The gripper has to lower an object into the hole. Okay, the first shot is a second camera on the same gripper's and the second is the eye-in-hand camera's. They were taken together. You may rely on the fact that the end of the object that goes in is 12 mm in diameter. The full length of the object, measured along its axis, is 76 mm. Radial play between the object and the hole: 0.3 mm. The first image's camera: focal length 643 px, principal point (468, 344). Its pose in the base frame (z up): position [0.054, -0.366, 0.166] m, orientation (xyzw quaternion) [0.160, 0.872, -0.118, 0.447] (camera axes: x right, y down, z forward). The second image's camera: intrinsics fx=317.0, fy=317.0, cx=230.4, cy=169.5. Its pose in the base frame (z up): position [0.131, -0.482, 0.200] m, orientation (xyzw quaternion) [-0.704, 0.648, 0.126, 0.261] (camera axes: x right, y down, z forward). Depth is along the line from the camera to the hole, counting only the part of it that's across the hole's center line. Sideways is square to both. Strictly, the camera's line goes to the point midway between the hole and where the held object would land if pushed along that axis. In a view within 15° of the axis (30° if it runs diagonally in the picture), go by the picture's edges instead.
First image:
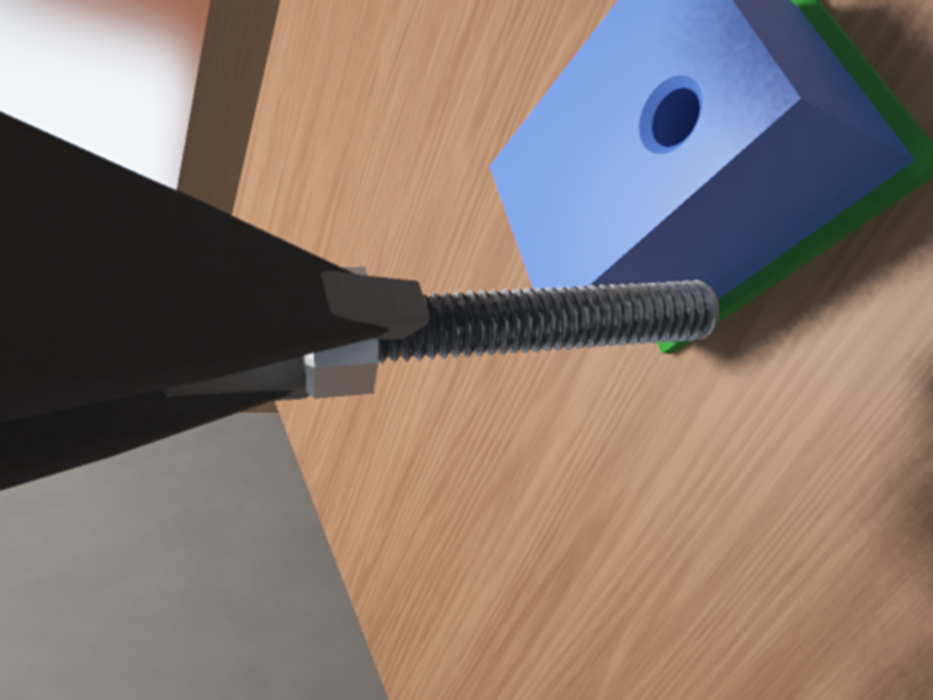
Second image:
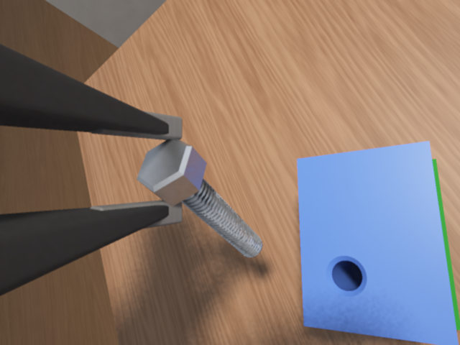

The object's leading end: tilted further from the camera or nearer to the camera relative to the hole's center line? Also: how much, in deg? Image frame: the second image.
6° further
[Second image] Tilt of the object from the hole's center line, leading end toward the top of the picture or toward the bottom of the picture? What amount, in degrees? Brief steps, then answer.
Leading end at (251, 246)
50 mm back along its center line: (201, 199)
If it were straight, that would be at (188, 246)
The difference has a component of 45.7 px toward the top of the picture
At about 2.7 px/mm, that's 45.7 / 2.7 = 16.9 mm
Its tail end leans asin(16.9 / 50) = 20° that way, so its leading end points toward the bottom of the picture
Answer: 20° down
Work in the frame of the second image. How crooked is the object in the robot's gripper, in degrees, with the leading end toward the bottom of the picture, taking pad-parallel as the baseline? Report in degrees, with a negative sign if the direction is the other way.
32
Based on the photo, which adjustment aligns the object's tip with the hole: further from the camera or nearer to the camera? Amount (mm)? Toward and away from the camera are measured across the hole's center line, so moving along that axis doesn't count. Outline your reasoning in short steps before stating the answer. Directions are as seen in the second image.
The second image: leading end at (251, 246), hole at (345, 275)
The first image: leading end at (700, 310), hole at (669, 115)
Let g be the gap along the axis, d the offset away from the second image's camera, and s the offset downward in the second image
s ≈ -16.7 mm
In the second image it looks 35.7 mm out along the axis: 0.22 g + 0.94 d + 0.25 s = 35.7
In the first image it looks -22.1 mm out along the axis: 0.69 g - 0.68 d - 0.25 s = -22.1
Solving: g = 3.0 mm, d = 41.7 mm
Answer: 41.7 mm nearer
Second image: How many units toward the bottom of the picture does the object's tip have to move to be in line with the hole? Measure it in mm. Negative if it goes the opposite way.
16.7
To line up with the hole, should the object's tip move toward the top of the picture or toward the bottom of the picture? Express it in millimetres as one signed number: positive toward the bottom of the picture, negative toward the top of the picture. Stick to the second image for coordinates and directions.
16.7
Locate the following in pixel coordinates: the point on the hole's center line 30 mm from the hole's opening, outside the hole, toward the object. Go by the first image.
(568, 73)
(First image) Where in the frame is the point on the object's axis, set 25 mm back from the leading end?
(584, 317)
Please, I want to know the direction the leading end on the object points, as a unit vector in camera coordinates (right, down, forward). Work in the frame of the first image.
[0.96, -0.07, 0.27]
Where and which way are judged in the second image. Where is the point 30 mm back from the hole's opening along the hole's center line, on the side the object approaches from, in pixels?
(327, 282)
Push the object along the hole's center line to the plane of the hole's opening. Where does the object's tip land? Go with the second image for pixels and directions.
(254, 246)
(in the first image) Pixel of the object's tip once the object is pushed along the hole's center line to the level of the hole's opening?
(710, 311)
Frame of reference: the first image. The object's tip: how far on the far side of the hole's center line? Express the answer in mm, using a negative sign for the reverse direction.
-27.8
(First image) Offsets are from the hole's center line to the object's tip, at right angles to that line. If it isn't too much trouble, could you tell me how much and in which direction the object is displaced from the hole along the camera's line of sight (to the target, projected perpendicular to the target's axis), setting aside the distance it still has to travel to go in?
27.8 mm toward the camera
